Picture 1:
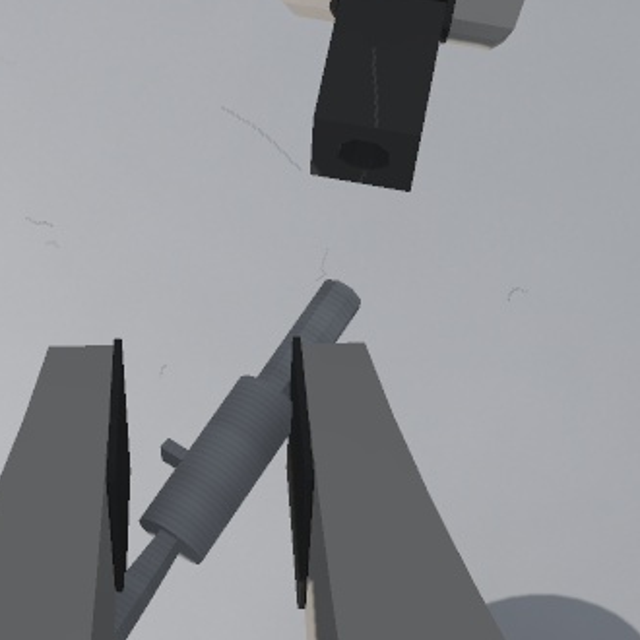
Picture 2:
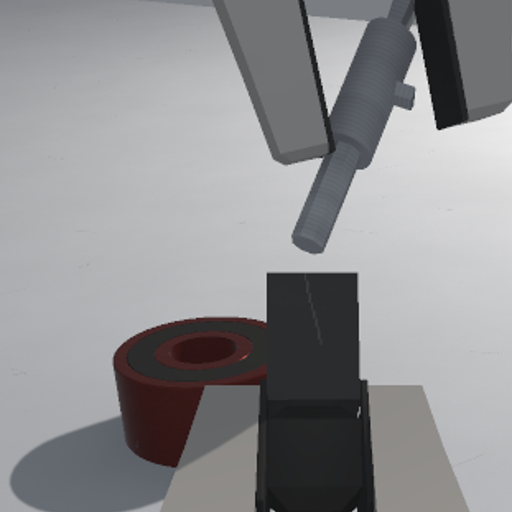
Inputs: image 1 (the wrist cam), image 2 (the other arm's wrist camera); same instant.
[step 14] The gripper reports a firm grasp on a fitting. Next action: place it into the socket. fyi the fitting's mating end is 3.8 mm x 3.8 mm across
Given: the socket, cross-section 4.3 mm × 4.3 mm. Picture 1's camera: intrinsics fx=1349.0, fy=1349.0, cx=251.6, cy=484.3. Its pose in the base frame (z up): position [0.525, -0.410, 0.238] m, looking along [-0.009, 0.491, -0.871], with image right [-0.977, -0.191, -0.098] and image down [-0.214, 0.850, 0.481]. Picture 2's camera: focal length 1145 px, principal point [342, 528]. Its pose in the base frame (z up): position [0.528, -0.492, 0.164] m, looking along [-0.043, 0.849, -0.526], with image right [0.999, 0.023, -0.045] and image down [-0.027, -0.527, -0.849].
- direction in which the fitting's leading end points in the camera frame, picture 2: [-0.35, 0.92, -0.19]
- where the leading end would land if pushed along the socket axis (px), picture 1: [361, 205]
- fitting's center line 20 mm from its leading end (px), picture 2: [368, 94]
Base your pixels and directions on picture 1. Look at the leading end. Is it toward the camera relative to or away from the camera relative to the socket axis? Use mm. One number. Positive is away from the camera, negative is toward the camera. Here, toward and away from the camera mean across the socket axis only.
8.3
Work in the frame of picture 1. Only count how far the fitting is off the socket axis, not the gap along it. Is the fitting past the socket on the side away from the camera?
Yes
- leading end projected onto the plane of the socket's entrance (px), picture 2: [307, 321]
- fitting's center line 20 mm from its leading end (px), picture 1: [220, 469]
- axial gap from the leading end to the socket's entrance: 9.1 mm
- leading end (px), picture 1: [343, 293]
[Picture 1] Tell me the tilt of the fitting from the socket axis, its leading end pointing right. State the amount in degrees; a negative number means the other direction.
21.5
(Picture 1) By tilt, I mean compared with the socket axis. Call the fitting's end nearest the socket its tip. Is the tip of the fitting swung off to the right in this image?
Yes.
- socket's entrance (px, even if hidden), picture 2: [311, 290]
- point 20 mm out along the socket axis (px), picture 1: [320, 367]
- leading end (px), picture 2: [306, 245]
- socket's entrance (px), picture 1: [363, 156]
